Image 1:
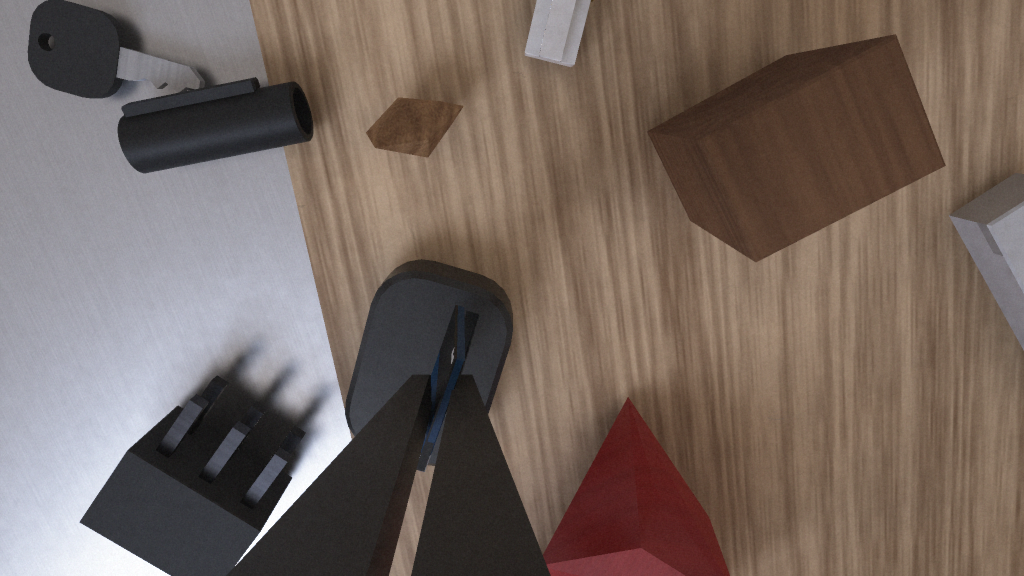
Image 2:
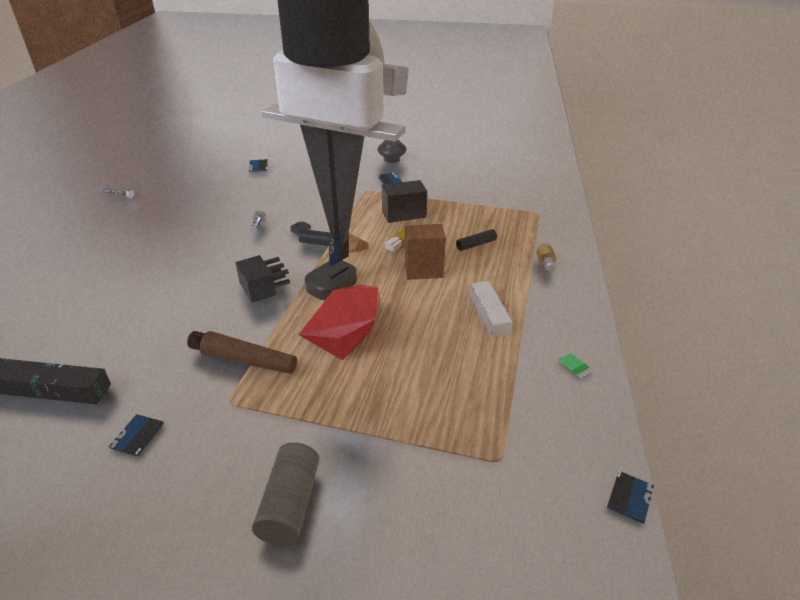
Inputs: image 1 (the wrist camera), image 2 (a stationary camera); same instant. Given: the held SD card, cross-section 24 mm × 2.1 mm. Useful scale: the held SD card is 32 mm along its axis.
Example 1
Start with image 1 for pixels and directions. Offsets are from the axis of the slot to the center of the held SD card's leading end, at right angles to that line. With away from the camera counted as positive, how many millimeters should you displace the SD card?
4.4 mm
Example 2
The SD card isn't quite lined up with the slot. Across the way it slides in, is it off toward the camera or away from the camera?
toward
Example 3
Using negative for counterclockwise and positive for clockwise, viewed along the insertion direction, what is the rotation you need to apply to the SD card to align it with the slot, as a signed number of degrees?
-2.7°
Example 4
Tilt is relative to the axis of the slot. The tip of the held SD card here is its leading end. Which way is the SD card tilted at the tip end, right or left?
Left
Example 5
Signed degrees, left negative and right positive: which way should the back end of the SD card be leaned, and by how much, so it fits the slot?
-4.2°
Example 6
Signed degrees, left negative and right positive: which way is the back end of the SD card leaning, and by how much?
+4.2°
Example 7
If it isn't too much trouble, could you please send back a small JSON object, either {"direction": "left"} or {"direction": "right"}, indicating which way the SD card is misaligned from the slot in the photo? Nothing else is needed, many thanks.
{"direction": "left"}
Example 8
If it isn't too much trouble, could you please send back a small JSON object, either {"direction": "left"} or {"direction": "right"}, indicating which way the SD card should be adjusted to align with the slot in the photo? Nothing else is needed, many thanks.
{"direction": "right"}
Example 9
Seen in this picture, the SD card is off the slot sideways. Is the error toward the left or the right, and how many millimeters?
Toward the left, 4.0 mm
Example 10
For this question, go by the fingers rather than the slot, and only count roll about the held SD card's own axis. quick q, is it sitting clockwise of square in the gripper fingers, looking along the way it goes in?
yes
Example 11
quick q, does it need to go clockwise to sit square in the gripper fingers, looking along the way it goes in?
no
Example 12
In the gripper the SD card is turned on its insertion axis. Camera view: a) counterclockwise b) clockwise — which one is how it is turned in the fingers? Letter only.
b
